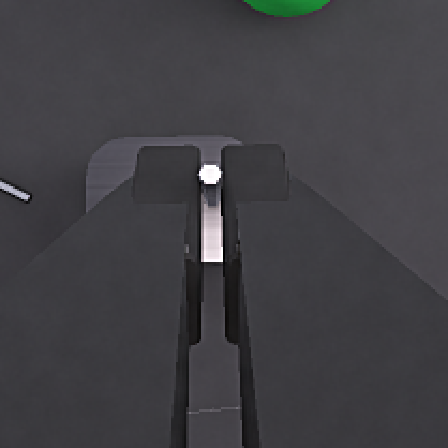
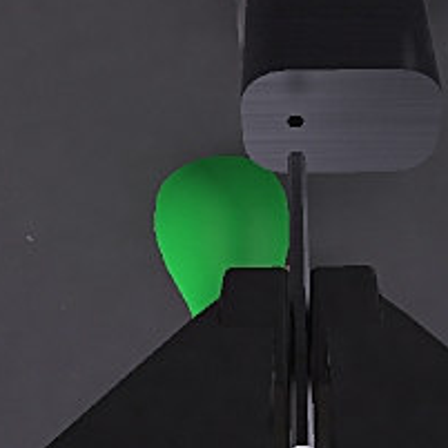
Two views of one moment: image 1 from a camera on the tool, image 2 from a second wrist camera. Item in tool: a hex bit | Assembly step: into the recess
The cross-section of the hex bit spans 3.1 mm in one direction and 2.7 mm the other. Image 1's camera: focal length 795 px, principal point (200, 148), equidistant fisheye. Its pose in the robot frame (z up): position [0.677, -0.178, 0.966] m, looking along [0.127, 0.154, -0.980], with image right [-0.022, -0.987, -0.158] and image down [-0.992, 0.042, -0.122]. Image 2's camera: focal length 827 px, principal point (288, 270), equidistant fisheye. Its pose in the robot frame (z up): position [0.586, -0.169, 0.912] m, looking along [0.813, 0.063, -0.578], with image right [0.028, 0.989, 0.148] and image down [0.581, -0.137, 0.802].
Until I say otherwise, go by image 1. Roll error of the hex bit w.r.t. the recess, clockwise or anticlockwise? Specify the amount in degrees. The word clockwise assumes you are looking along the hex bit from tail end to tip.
Hard to tell from this view: somewhere between 8° clockwise and 25° anticlockwise. A closer look or another angle would help.

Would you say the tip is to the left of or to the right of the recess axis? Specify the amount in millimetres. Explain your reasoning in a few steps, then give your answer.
Tip at (212, 200), recess at (213, 202)
Gap along the axis ≈ 8.4 mm
Pushed straight in, it lands at (212, 202)
Its miss has a component of 0.4 px to the left
Scale that way ≈ 5.01 px/mm
Offset = 0.4 / 5.01 = 0.1 mm
Answer: left, 0.1 mm

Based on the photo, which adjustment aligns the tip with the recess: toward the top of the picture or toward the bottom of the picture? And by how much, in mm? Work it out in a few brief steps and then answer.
Tip at (212, 200), recess at (213, 202)
Gap along the axis ≈ 8.4 mm
Pushed straight in, it lands at (212, 202)
Its miss has a component of 0.1 px toward the bottom of the picture
Scale that way ≈ 4.99 px/mm
Offset = 0.1 / 4.99 = 0.0 mm
Answer: 0.0 mm
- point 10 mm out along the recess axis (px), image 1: (213, 199)
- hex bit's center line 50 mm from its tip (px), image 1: (210, 176)
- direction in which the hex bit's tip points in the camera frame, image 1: [0.02, 0.12, 0.99]
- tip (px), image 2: (296, 156)
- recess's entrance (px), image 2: (295, 121)
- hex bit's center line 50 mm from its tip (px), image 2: (302, 431)
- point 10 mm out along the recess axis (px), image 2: (296, 163)
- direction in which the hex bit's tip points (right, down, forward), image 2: [-0.01, -0.81, 0.58]
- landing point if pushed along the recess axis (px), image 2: (295, 121)
